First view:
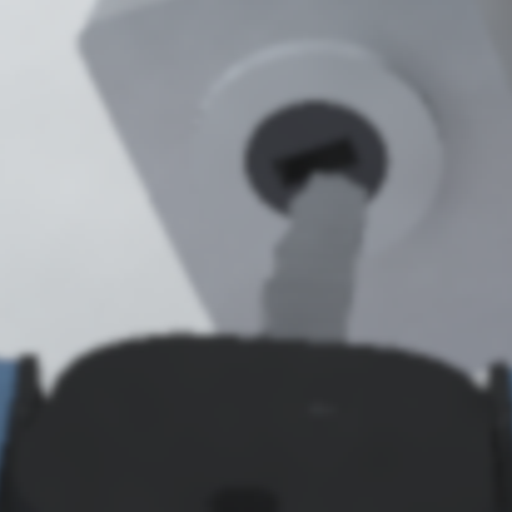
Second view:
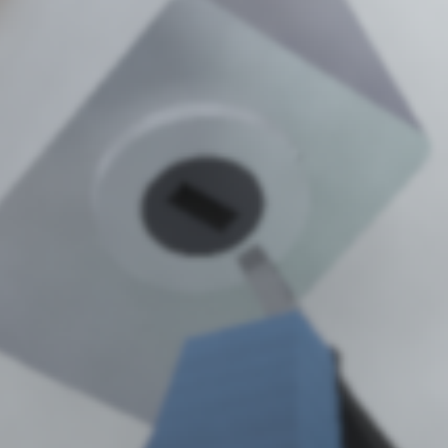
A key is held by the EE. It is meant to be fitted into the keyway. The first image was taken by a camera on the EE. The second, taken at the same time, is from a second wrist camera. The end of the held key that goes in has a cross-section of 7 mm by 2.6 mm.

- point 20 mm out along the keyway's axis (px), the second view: (234, 321)
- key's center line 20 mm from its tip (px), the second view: (313, 361)
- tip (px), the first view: (326, 189)
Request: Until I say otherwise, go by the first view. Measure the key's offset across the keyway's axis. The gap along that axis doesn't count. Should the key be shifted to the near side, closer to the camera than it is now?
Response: No
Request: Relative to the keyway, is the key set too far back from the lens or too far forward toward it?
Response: Too far forward toward the lens, 3.1 mm.
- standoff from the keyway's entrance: 1.05 cm
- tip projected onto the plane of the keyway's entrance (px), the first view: (329, 133)
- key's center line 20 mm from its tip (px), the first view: (302, 290)
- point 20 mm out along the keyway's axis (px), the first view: (306, 279)
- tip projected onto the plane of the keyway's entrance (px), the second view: (234, 200)
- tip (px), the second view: (252, 257)
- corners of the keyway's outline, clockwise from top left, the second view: (183, 180), (240, 213), (222, 233), (164, 201)
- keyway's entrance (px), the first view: (316, 162)
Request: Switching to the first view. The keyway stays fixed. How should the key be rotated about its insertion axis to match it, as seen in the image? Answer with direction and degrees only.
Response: counterclockwise 23 degrees
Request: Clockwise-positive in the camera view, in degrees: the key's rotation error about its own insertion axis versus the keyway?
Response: 23°
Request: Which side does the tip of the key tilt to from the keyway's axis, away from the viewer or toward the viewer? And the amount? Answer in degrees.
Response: 7° away
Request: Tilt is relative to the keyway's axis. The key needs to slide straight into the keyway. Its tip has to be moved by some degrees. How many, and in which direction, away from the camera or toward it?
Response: 7 degrees, toward the camera.
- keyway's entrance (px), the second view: (202, 207)
